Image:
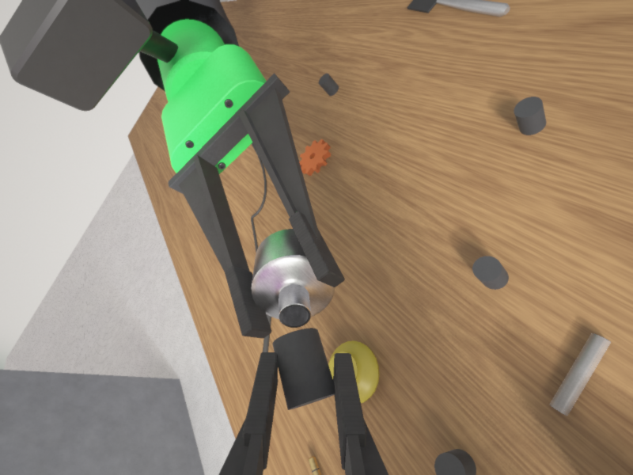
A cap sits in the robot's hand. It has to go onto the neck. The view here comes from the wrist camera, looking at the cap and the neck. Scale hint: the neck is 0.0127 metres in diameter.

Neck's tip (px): (294,316)
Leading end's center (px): (295,336)
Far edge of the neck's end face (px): (295,328)
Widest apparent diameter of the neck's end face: 33 px
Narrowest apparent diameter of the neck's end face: 24 px
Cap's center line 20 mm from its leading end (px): (310,393)
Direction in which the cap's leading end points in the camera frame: [-0.29, -0.84, 0.47]
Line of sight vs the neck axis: 44°
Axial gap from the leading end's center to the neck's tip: 7.1 mm
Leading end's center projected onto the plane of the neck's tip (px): (294,322)

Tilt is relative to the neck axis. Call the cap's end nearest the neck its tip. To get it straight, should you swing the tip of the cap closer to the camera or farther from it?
farther

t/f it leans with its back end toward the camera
false

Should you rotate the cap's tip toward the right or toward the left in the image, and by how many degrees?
Toward the right, 12°

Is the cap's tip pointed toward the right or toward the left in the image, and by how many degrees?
Toward the left, 12°

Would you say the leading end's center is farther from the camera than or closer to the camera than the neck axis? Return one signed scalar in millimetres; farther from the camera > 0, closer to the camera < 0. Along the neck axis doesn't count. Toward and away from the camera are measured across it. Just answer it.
3.3
